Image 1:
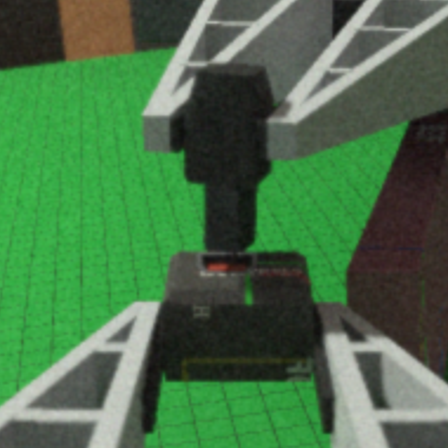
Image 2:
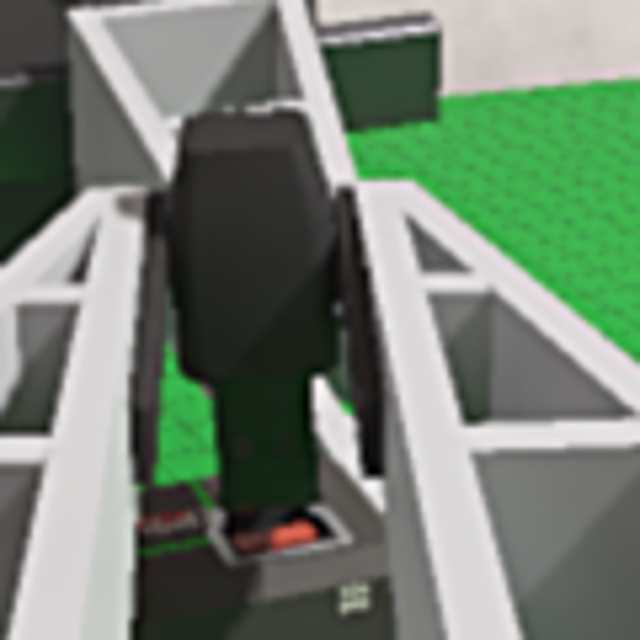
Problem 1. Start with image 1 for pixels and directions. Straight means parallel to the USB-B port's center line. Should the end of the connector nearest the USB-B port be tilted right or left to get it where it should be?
right
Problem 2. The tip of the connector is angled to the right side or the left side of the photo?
It is angled to the left side.
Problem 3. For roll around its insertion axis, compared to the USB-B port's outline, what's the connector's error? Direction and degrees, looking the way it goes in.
Clockwise 17°
